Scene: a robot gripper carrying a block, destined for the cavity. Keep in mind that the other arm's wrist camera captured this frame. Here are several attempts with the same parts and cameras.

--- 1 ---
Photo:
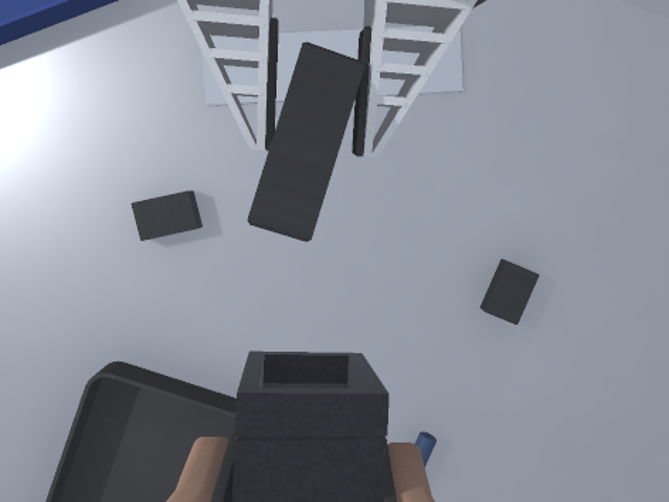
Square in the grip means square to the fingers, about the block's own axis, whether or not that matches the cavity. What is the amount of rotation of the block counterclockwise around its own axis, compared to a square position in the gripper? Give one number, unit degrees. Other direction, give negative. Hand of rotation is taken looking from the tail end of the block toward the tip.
0
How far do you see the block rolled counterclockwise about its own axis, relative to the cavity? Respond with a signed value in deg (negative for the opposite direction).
0
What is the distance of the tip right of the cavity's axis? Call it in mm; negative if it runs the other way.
-7.6
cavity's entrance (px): (309, 369)

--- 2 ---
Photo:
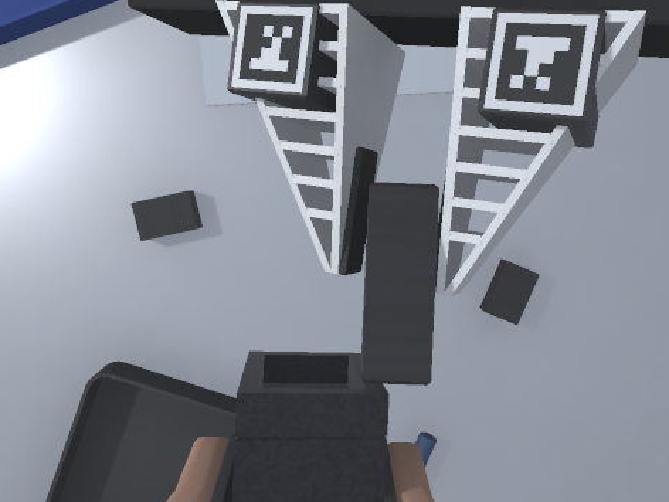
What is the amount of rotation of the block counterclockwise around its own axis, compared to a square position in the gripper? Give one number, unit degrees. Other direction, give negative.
22
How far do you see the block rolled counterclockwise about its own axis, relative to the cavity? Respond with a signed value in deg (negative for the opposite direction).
-7
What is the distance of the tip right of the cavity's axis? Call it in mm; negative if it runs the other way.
16.9
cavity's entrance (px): (309, 369)

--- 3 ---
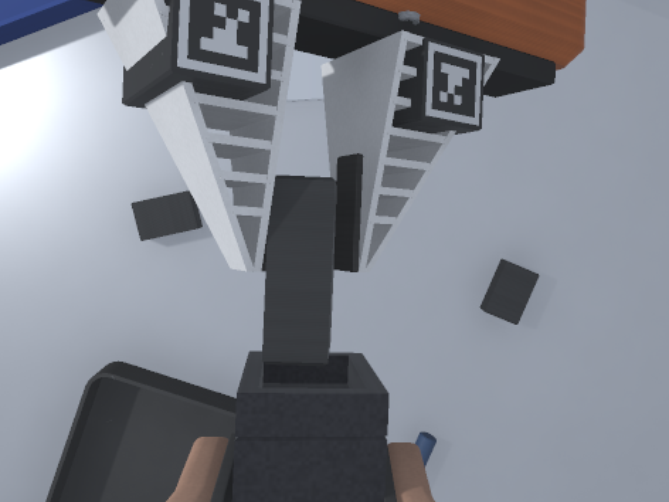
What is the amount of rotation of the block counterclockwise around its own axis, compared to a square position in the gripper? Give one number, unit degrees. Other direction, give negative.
-32
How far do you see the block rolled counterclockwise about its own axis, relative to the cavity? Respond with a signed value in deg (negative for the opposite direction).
-6
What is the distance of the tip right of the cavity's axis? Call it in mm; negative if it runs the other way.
-2.3
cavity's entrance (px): (309, 369)

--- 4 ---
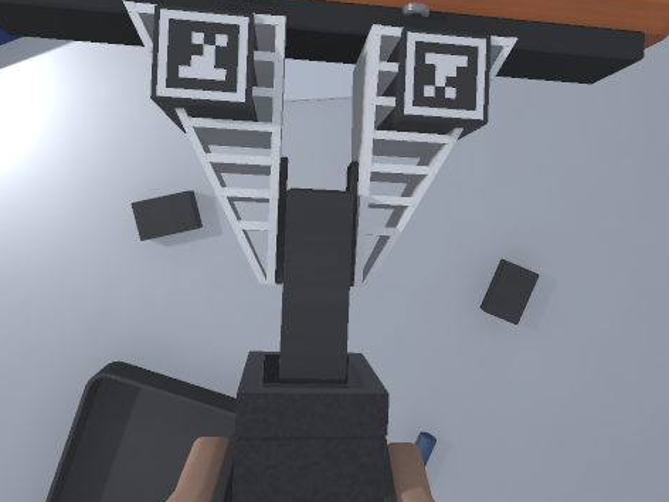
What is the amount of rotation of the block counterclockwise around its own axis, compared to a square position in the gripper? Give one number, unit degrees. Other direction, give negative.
0
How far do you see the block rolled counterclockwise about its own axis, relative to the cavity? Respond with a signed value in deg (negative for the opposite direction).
0
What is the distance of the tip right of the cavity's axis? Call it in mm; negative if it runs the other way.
0.0
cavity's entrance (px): (309, 369)

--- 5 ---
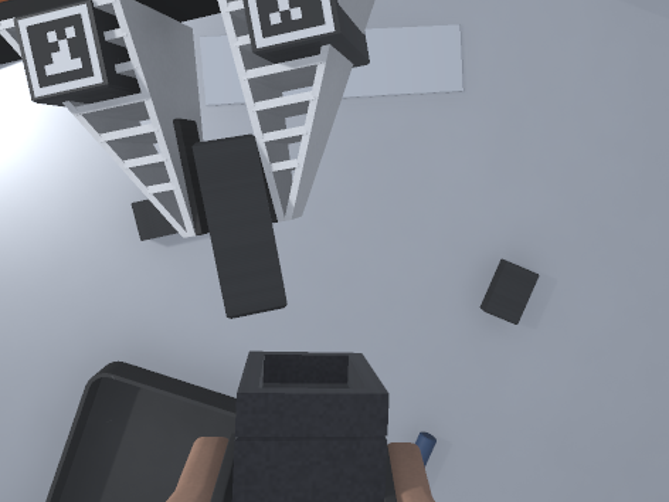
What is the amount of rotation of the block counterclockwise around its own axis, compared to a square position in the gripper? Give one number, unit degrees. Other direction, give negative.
19
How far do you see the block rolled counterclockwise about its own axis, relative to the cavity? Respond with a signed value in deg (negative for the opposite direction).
1
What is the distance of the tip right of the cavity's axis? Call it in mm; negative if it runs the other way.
-11.5
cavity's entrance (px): (309, 369)

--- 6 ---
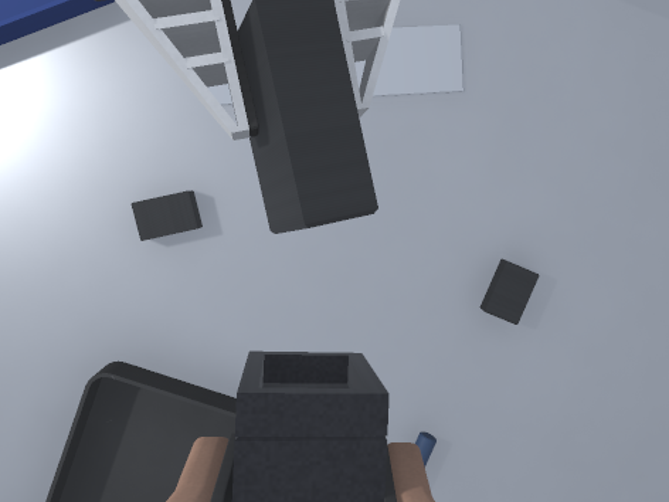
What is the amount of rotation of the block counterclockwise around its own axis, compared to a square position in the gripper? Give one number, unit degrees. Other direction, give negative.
11
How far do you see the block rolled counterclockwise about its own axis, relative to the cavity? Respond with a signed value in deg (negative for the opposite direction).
14
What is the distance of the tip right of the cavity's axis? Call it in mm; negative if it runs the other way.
0.9
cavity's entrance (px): (309, 369)

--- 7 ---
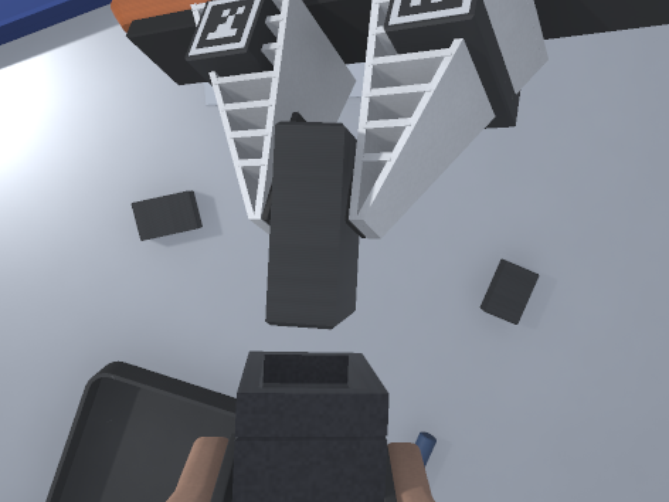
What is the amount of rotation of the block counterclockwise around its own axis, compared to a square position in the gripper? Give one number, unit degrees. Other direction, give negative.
20
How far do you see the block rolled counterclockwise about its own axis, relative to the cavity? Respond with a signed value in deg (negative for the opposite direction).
-15
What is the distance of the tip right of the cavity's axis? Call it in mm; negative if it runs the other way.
0.5
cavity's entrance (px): (309, 369)
